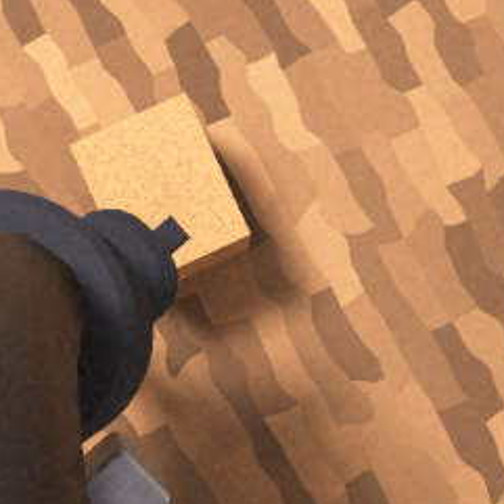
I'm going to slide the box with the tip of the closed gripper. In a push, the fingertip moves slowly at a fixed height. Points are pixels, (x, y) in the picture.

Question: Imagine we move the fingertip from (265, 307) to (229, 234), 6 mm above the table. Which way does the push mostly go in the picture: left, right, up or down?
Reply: up

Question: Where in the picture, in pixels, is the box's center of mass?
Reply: (165, 200)

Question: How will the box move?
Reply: It slides, and turns counterclockwise by about 20° (seen from above).
